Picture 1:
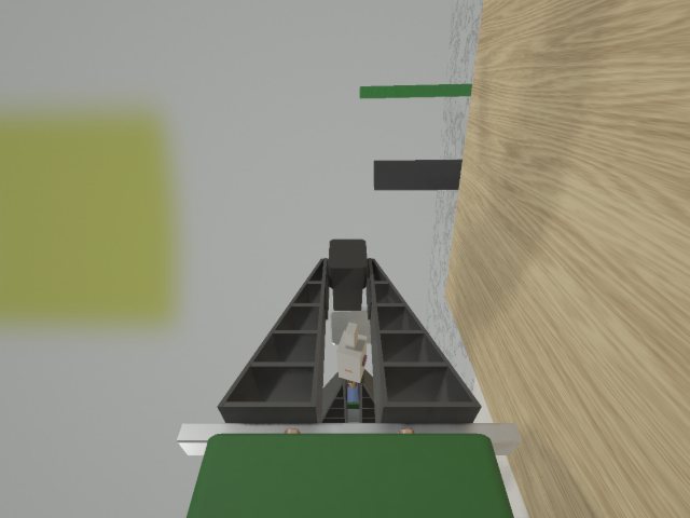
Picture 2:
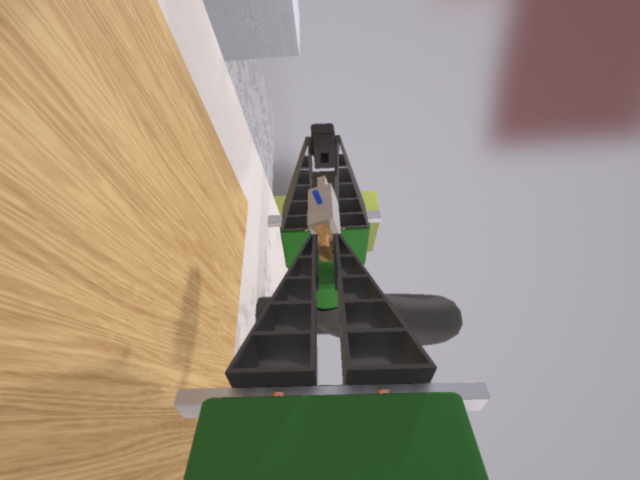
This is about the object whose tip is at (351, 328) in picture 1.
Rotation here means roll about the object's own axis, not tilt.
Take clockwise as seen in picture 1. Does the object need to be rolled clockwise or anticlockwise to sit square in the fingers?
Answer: anticlockwise

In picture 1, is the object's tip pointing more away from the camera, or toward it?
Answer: toward
